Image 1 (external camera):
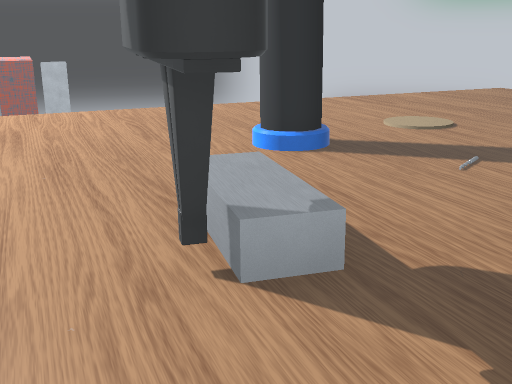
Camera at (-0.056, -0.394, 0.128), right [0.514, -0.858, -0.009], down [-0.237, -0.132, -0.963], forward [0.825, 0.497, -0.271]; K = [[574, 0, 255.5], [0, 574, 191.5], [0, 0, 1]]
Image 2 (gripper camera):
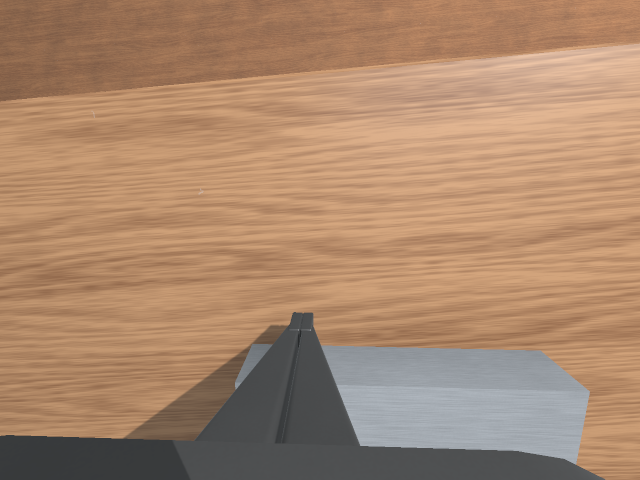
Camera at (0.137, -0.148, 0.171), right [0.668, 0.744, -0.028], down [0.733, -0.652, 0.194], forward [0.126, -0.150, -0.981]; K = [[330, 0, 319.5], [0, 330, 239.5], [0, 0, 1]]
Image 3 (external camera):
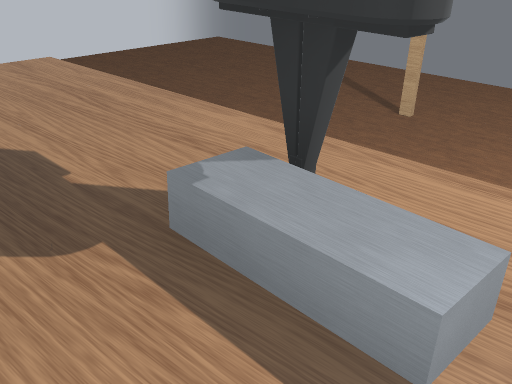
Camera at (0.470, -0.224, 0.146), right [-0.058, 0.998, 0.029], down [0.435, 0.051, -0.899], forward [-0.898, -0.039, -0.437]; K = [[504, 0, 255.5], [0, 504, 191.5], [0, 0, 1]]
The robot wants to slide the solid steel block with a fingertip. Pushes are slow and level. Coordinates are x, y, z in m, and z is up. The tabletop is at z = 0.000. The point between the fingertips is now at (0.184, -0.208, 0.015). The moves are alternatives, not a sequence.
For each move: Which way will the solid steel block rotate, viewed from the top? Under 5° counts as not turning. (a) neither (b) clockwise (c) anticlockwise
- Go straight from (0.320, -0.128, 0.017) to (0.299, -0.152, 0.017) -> a
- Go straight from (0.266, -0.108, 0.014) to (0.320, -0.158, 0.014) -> b
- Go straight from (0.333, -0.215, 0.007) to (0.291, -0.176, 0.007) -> c
